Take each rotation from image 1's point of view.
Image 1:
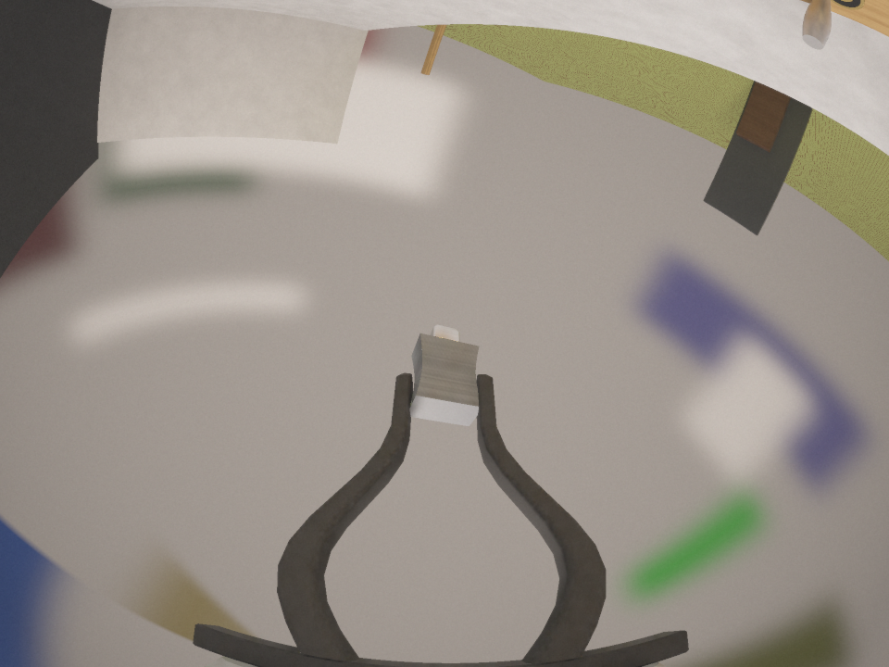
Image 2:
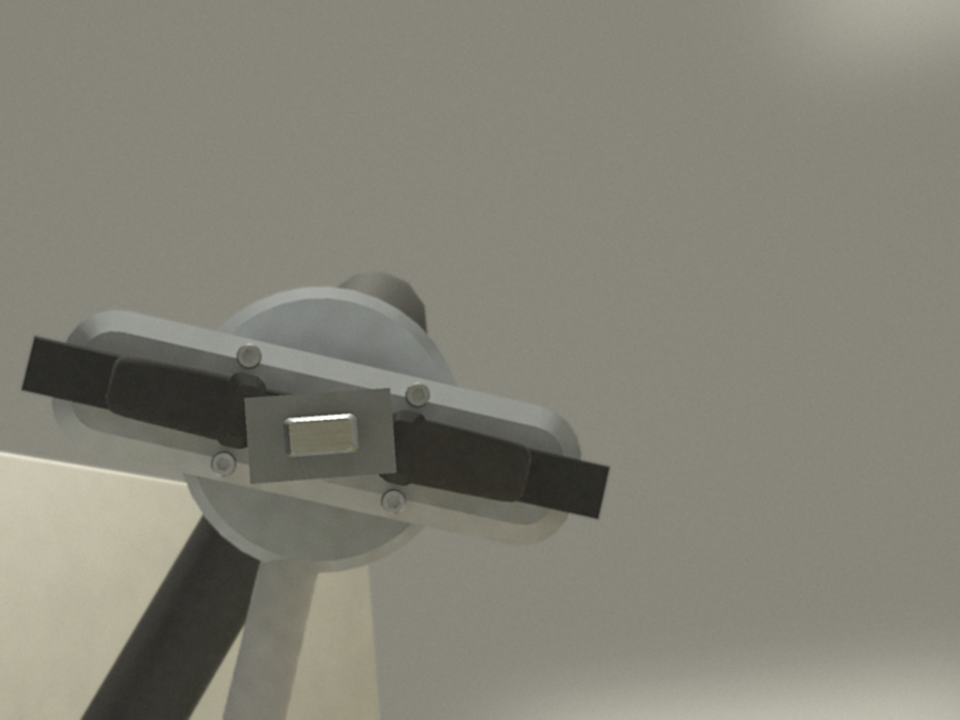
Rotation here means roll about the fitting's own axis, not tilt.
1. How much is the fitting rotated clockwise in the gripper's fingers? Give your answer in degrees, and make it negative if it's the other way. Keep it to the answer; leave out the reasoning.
17

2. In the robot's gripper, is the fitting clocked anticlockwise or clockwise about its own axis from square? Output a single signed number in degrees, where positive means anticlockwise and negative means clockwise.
-17
